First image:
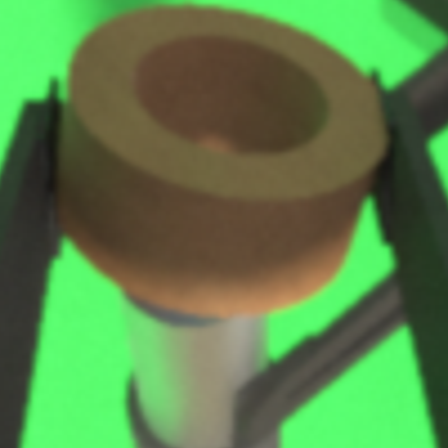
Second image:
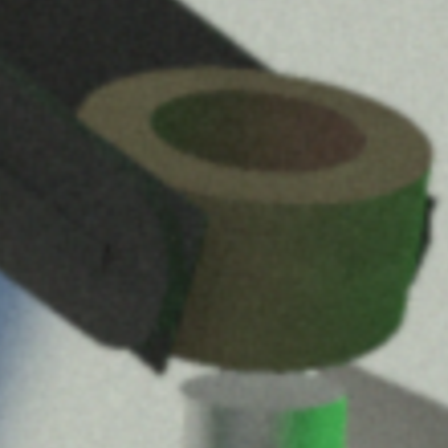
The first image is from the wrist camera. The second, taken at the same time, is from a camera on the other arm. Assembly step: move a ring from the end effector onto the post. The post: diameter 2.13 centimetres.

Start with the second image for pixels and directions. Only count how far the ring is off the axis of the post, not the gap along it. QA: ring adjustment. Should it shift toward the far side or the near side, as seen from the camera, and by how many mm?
Far side, 2 mm

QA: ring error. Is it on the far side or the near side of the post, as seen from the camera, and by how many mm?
Near side, 2 mm

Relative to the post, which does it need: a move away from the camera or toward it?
away

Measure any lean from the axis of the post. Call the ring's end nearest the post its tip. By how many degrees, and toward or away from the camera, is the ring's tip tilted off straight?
18 degrees, away from the camera.

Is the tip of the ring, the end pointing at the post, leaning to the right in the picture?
No

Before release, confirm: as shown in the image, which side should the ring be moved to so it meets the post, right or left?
Right
